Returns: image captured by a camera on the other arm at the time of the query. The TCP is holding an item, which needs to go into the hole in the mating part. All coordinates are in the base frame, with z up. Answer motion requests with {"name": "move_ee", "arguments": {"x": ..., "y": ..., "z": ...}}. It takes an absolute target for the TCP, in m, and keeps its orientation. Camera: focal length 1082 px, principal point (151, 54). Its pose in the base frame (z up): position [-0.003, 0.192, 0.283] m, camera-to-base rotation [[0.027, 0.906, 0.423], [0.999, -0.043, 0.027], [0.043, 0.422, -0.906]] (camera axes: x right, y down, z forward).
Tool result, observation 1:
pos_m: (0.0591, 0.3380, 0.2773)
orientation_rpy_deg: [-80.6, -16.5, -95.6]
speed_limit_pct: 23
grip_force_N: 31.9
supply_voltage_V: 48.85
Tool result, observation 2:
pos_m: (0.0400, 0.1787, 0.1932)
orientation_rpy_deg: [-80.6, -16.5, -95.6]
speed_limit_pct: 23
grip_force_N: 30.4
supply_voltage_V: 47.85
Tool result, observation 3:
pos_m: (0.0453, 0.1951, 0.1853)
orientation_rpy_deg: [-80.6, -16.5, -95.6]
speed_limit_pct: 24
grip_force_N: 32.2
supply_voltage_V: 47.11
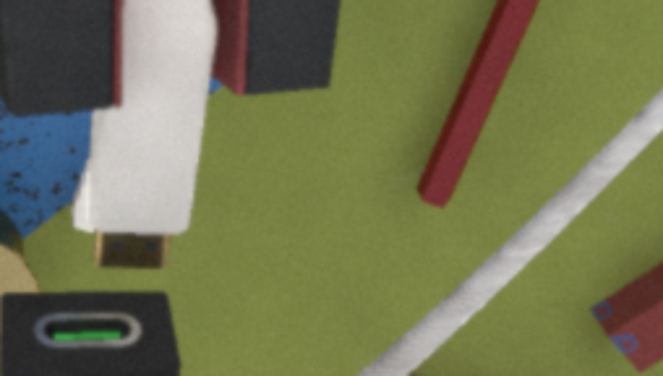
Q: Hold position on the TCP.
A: {"name": "move_ee", "arguments": {"x": 0.0453, "y": 0.1951, "z": 0.1853}}
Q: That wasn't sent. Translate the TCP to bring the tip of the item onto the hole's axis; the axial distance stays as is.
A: {"name": "move_ee", "arguments": {"x": 0.0452, "y": 0.1905, "z": 0.1961}}
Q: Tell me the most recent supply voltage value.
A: 47.11 V
